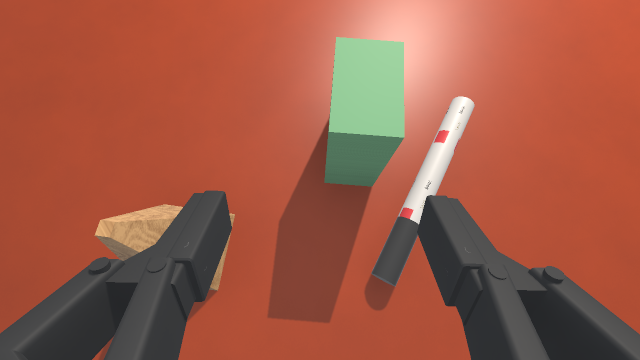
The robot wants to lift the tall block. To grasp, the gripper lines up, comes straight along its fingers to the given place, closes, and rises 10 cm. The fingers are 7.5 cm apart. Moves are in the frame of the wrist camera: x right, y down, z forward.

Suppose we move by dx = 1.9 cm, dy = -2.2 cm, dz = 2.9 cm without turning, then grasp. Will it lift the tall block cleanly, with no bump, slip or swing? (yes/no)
no
